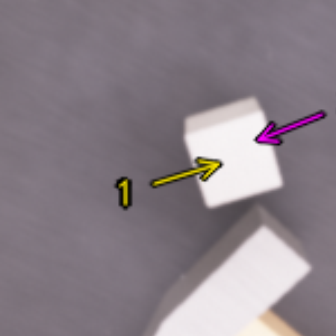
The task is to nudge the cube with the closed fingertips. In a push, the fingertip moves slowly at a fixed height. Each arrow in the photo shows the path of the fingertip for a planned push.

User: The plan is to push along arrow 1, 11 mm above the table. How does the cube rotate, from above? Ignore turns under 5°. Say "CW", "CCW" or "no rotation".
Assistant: CCW
